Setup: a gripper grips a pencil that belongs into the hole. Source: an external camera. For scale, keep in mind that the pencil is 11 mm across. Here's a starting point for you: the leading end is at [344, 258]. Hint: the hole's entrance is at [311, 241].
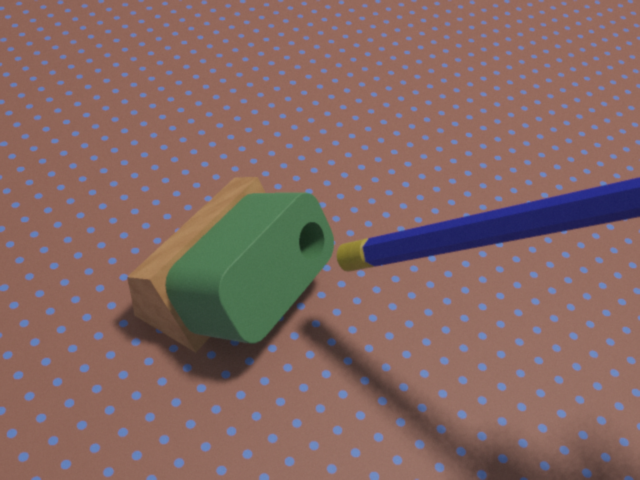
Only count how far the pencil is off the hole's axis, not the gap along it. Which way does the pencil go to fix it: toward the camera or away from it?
Away from the camera, 2.9 mm.
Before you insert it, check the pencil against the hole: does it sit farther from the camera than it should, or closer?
Closer
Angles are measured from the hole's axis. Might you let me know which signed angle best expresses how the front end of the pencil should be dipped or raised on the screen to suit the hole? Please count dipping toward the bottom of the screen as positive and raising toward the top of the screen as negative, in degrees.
-11.2°
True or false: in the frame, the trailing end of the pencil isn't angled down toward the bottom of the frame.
True
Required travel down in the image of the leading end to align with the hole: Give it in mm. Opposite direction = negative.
-6.1
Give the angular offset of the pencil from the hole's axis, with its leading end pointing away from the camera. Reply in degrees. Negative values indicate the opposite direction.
4.3
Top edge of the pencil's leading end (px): [343, 246]
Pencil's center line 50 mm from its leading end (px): [452, 235]
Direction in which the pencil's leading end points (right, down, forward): [-0.70, 0.17, 0.69]
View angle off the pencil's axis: 48.0°
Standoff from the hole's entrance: 19.7 mm
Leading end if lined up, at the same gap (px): [350, 242]
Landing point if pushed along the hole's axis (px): [306, 255]
